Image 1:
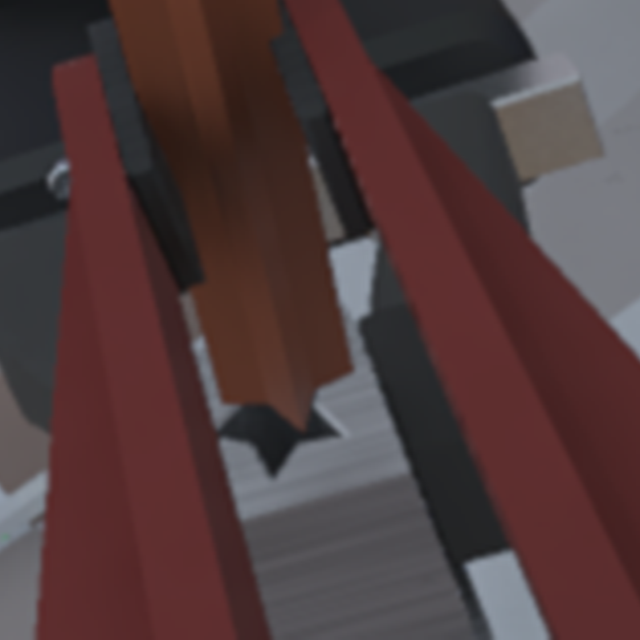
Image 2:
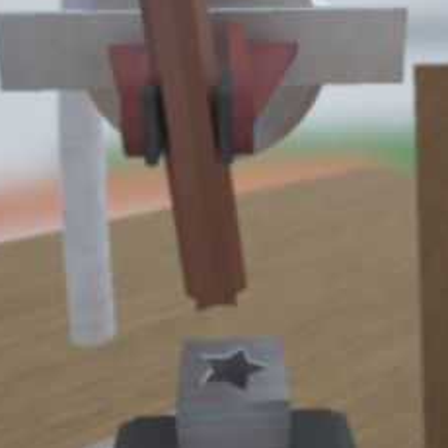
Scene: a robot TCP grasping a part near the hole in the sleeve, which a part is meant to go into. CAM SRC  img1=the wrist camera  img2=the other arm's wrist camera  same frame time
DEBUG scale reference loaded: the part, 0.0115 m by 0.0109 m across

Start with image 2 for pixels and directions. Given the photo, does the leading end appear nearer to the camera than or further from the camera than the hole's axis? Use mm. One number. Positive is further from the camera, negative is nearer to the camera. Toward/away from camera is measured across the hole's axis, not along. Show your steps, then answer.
Image 2: leading end at (217, 298), hole at (232, 367)
Image 1: leading end at (282, 373), hole at (275, 413)
Let g be the gap along the axis, d the offset away from image 2's camera, and s the offset to the right in image 2
s ≈ -2.4 mm
In image 2 it looks 11.9 mm out along the axis: 0.82 g + 0.57 d + 0.01 s = 11.9
In image 1 it looks 2.7 mm out along the axis: 0.61 g - 0.79 d + 0.07 s = 2.7
Solving: g = 11.1 mm, d = 4.9 mm
=> 4.9
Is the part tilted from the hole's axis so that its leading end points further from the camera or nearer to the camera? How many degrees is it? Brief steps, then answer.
If it were straight, the part would be seen about 61° from end-on
It's seen about 64° from end-on
Its rear end leans 64 - 61 = 3° further from the camera, so its leading end points nearer to the camera
=> nearer, 3 degrees
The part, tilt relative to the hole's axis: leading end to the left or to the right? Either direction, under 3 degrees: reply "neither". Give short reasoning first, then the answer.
Leading end at (217, 298)
50 mm back along its center line: (175, 24)
If it were straight, that would be at (209, 22)
The difference has a component of 34.0 px to the left
At about 6.01 px/mm, that's 34.0 / 6.01 = 5.7 mm
Its rear end leans asin(5.7 / 50) = 7° that way, so its leading end points to the right
=> right
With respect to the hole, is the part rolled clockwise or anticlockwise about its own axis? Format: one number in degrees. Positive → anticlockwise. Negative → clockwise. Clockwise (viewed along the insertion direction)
20
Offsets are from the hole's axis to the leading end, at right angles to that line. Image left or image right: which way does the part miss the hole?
Image left
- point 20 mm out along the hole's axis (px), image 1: (210, 268)
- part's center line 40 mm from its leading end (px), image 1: (201, 41)
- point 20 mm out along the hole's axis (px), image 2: (229, 264)
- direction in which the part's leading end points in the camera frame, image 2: [0.13, 0.98, 0.17]
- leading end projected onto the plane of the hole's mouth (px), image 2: (218, 351)
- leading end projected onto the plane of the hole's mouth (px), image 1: (316, 452)
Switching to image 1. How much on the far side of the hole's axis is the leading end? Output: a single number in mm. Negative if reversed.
-5.1
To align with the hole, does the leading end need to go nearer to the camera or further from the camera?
further
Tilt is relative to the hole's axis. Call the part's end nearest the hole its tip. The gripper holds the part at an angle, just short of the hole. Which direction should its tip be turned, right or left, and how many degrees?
Right, 6 degrees
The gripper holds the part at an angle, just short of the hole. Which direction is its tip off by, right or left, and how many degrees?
Left, 6 degrees
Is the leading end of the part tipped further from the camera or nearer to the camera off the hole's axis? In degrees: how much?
further, 4 degrees
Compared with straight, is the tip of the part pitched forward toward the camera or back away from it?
The tip is pitched back away from the camera.
